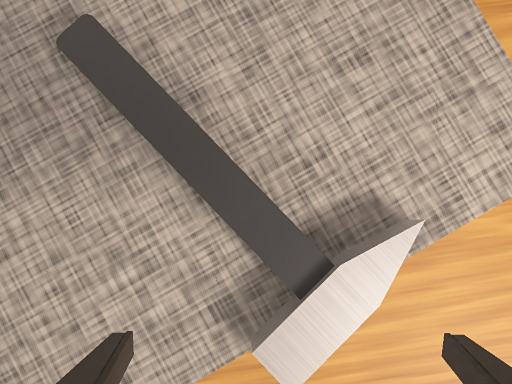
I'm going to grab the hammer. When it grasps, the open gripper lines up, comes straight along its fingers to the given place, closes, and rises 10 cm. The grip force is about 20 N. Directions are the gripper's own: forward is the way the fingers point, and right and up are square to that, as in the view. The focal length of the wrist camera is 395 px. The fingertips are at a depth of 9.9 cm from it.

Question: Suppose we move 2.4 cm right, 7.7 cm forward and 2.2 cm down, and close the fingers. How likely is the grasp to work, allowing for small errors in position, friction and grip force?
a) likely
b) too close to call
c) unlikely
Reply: b

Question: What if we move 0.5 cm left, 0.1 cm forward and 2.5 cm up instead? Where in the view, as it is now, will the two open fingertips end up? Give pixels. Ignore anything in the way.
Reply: (109, 245) and (431, 248)
